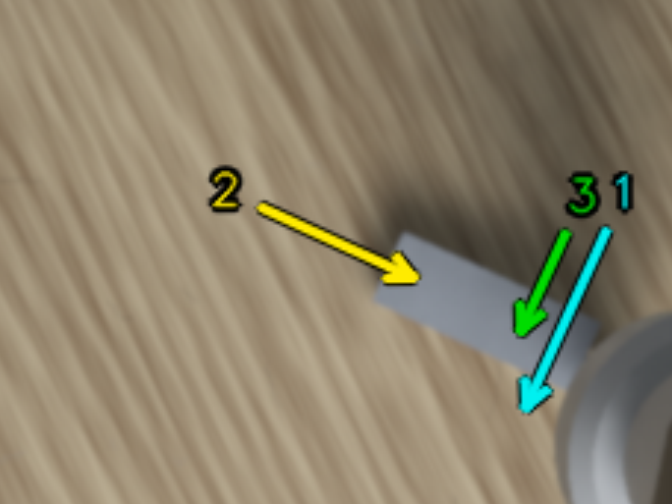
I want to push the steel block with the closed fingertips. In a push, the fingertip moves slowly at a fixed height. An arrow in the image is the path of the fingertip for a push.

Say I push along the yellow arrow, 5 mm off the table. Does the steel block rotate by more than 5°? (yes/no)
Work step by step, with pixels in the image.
The push goes from [262, 207] to [413, 277].
In the image, it goes mostly right.
The center of mass is at [485, 312].
The push's line passes through the center of mass.
Pushing right, through the center of mass, slides it with almost no turn.
Answer: no
